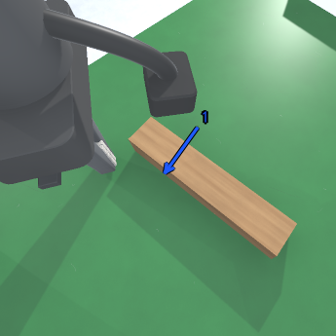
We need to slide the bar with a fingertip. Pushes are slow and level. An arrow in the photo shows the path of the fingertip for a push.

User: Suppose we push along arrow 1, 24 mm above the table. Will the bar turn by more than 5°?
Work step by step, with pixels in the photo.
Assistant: The push goes from [197, 128] to [165, 172].
In the photo, it goes mostly down.
The center of mass is at [207, 183].
The push's line passes left of the center of mass.
Pushing down, left of the center of mass, turns it counterclockwise.
Answer: Yes
